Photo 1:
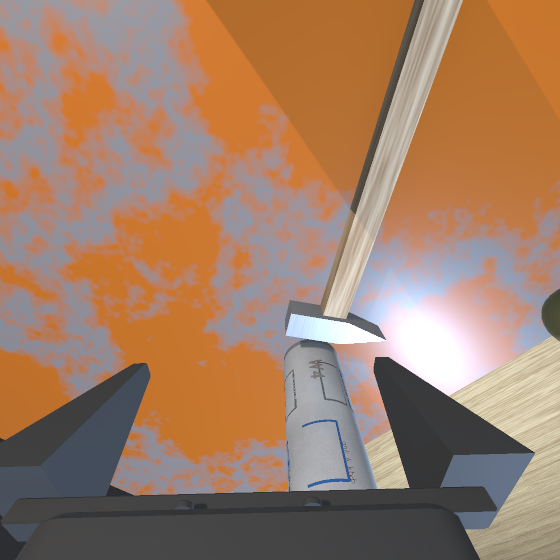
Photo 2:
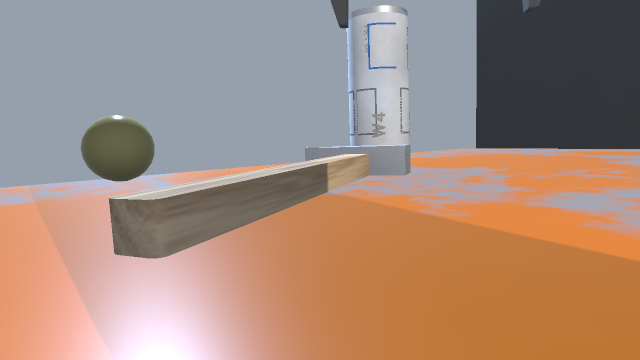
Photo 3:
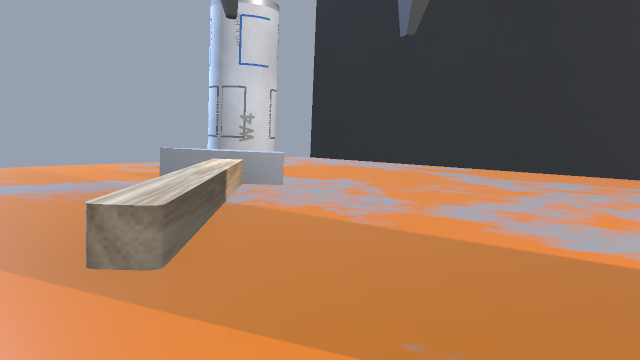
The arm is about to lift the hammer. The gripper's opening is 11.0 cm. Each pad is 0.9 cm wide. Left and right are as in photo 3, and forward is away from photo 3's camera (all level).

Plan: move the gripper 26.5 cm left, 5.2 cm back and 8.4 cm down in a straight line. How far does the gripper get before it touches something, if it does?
About 18.7 cm
